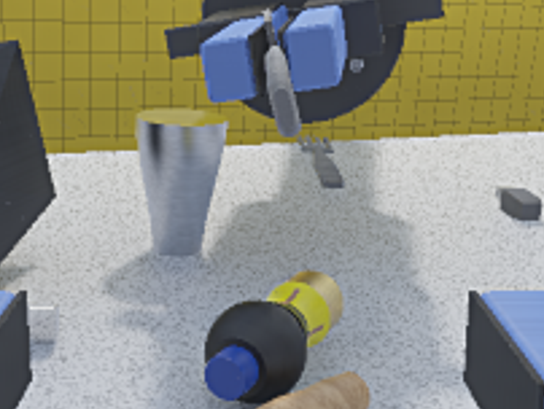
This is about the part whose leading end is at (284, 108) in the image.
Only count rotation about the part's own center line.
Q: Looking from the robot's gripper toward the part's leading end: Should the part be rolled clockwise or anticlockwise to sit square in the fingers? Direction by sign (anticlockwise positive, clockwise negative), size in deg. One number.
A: 4
